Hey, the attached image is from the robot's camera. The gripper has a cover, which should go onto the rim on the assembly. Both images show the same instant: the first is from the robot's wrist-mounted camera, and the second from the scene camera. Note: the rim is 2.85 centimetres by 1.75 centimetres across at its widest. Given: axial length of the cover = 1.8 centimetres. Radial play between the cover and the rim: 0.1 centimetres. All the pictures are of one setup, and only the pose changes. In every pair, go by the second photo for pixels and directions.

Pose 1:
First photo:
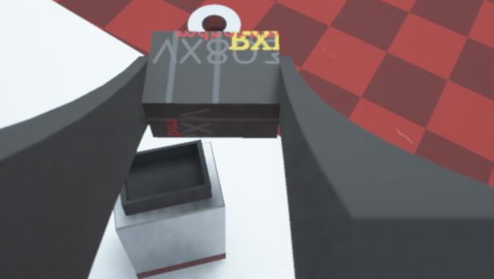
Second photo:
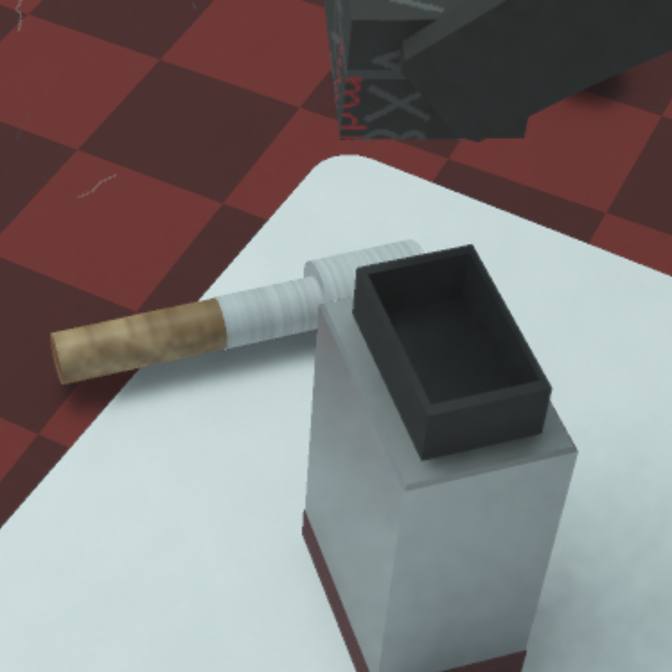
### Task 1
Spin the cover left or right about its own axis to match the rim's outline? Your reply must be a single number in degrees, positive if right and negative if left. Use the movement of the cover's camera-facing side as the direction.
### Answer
14
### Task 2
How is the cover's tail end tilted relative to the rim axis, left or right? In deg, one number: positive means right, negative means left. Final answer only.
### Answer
1
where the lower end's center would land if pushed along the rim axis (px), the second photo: [395, 237]

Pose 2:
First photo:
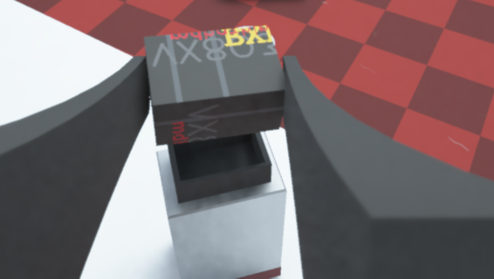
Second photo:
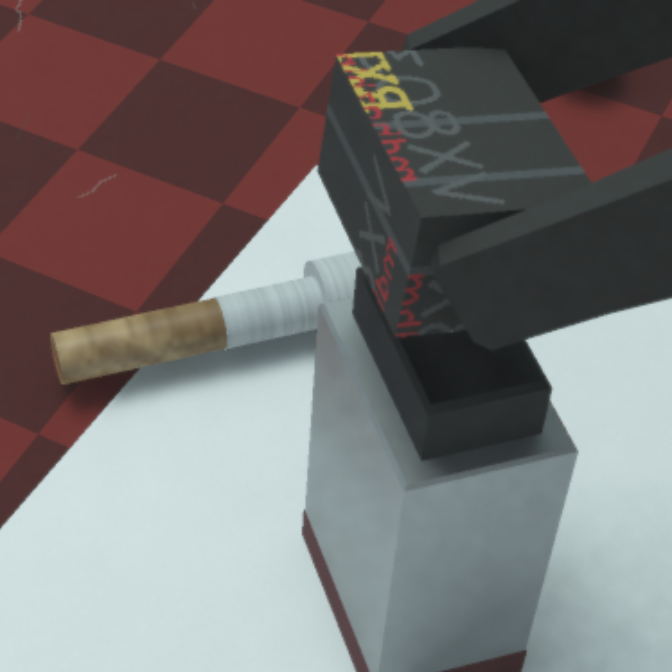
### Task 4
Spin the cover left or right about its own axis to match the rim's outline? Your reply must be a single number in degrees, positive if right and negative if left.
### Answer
2
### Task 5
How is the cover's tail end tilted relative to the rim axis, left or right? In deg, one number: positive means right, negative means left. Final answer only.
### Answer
4
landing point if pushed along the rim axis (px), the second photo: [424, 331]

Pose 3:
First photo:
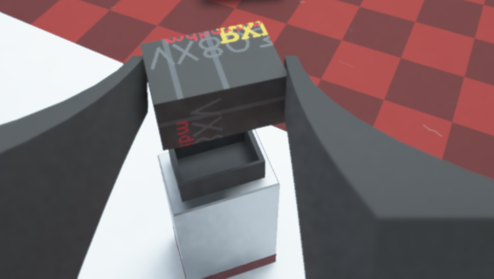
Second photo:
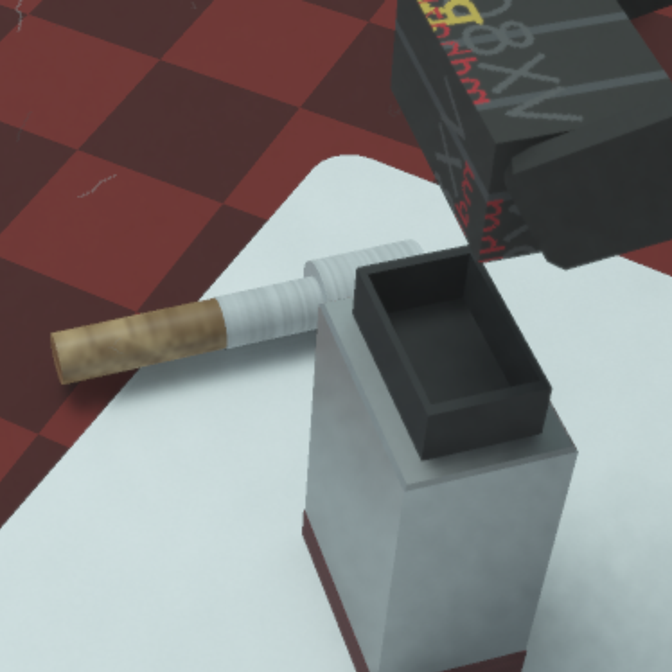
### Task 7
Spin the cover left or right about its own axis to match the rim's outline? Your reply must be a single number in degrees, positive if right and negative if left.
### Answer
2
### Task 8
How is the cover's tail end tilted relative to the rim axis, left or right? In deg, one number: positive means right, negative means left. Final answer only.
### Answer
-1
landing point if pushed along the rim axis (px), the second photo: [489, 318]

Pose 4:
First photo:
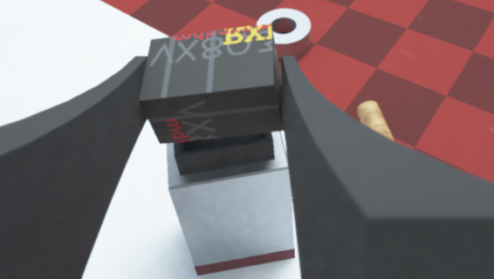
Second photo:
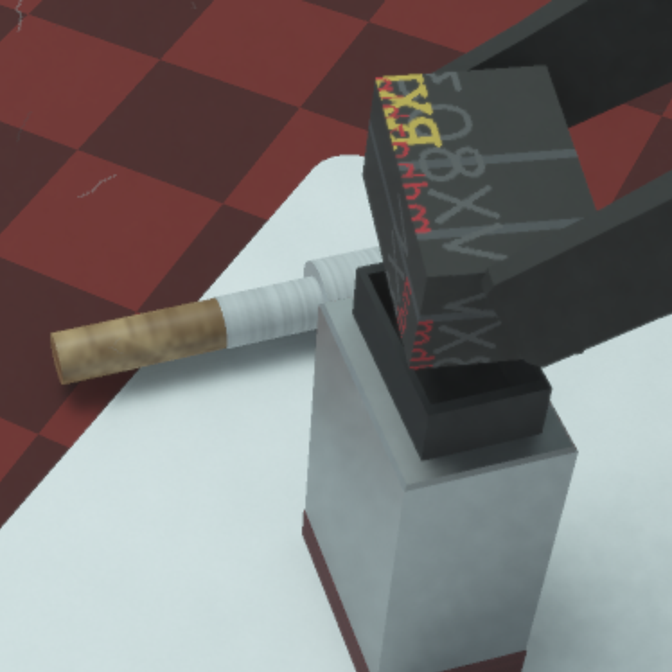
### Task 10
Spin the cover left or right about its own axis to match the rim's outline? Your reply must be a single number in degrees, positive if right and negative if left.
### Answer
9
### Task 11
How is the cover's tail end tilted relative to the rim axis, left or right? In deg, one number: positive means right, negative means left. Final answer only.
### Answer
2
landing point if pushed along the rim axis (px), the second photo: [459, 315]
